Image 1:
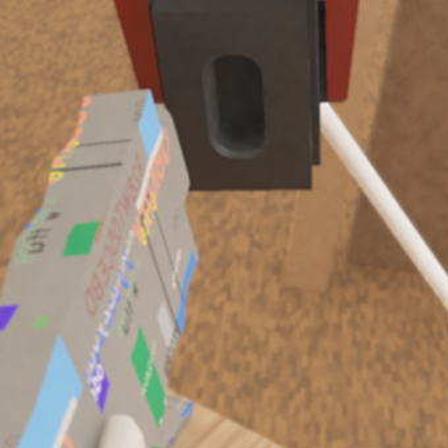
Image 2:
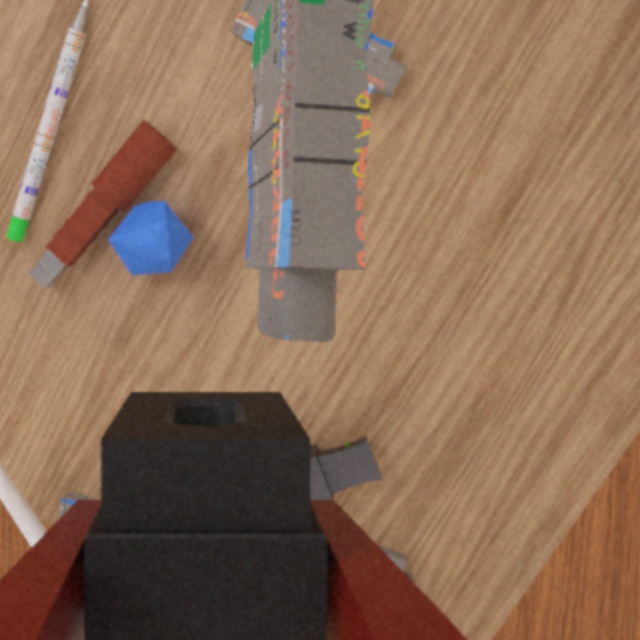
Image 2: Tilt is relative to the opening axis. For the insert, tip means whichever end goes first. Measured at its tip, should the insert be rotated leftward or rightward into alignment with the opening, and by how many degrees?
Rightward, 2°

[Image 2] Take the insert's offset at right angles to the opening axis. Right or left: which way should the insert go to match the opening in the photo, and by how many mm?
Left, 11 mm

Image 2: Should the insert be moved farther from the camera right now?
No

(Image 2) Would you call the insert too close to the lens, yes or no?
No

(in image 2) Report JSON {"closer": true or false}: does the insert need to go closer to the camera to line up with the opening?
{"closer": true}
